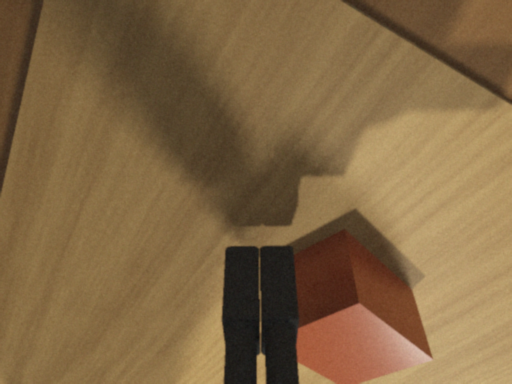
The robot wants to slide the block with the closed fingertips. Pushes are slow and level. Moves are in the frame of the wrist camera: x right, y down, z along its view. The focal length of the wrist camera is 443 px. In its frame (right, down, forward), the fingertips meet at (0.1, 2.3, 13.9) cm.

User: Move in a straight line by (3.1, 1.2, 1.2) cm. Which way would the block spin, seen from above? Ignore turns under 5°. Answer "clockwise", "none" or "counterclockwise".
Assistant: clockwise

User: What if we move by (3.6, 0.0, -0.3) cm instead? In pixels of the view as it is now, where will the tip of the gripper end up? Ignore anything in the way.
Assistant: (378, 268)

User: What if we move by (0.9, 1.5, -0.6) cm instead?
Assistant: (289, 319)

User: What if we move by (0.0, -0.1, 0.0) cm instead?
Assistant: (259, 264)
